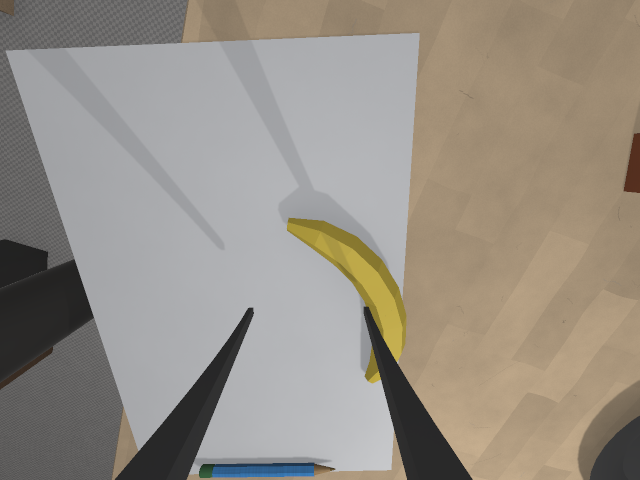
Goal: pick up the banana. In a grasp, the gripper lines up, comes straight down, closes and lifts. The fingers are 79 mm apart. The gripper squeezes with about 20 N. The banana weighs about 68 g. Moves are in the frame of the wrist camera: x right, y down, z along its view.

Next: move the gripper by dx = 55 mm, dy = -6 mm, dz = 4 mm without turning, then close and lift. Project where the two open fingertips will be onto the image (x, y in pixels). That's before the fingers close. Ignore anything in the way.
(329, 301) and (437, 300)

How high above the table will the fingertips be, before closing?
24 mm

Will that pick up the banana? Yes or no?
No

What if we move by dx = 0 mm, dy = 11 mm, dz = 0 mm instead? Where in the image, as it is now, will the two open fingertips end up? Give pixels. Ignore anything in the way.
(253, 325) and (363, 324)

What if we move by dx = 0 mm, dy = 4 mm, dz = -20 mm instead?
(245, 325) and (369, 324)
